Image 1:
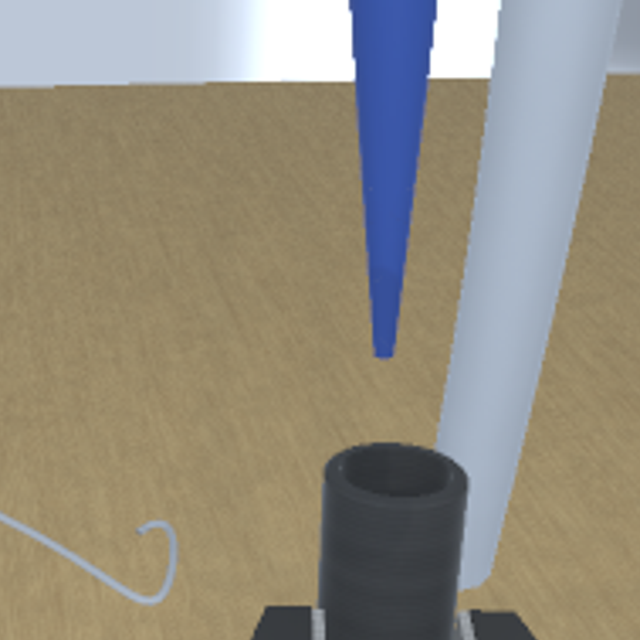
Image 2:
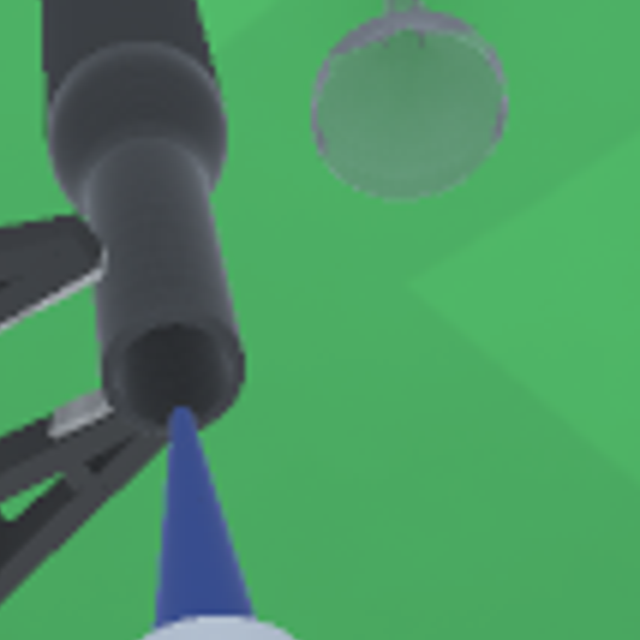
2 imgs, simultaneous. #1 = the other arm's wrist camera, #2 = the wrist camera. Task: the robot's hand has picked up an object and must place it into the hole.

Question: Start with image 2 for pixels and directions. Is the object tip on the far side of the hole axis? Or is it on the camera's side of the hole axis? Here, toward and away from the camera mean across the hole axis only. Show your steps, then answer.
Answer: Image 2: leading end at [181, 416], hole at [173, 375]
Image 1: leading end at [383, 355], hole at [395, 470]
Let g be the gap along the axis, d the offset away from image 2's camera, and s the offset to the right in image 2
s ≈ 0.2 mm
In image 2 it looks 3.6 mm out along the axis: 0.48 g + 0.88 d = 3.6
In image 1 it looks 10.1 mm out along the axis: 0.9 g - 0.12 d + 0.42 s = 10.1
Solving: g = 10.9 mm, d = -1.8 mm
Answer: camera's side

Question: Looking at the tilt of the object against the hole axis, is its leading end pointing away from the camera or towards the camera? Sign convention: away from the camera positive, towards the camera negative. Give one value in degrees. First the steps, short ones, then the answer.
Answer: Leading end at [181, 416]
30 mm back along its center line: [203, 614]
If it were straight, that would be at [213, 623]
The difference has a component of 10.5 px towards the camera
At about 11.08 px/mm, that's 10.5 / 11.08 = 0.9 mm
Its back end leans asin(0.9 / 30) = 2° that way, so its leading end points away from the camera
Answer: +2

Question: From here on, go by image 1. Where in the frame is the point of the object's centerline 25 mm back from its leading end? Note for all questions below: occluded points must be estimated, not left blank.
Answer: [392, 57]

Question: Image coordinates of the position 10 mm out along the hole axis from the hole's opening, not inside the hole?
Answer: [403, 368]

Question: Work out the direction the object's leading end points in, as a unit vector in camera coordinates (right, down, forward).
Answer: [0.04, 0.92, 0.38]

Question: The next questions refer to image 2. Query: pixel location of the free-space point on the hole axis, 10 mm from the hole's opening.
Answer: [181, 430]

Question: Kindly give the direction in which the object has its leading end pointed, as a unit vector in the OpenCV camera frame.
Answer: [0.03, -0.58, 0.82]

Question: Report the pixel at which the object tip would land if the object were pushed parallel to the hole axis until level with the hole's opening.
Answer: [172, 356]

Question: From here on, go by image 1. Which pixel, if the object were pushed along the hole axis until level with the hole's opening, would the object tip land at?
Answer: [376, 465]
